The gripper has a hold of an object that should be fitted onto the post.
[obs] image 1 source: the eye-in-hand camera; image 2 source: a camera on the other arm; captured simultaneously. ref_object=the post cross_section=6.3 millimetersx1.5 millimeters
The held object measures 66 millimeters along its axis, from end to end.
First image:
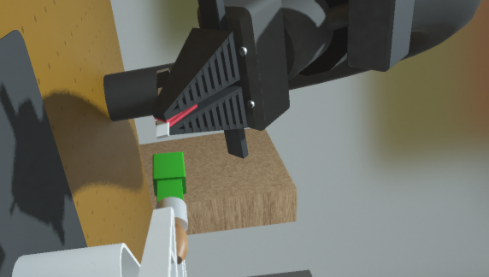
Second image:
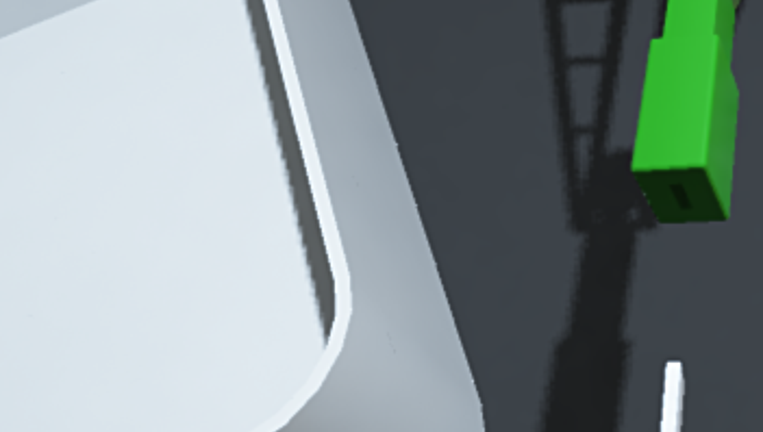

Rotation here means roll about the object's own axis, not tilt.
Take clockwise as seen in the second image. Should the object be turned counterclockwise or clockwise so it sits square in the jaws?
Clockwise
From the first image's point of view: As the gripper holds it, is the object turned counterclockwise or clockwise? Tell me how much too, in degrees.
Clockwise, 10°
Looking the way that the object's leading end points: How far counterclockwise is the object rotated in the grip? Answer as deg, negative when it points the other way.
-10
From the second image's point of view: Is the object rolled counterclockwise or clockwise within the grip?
Counterclockwise
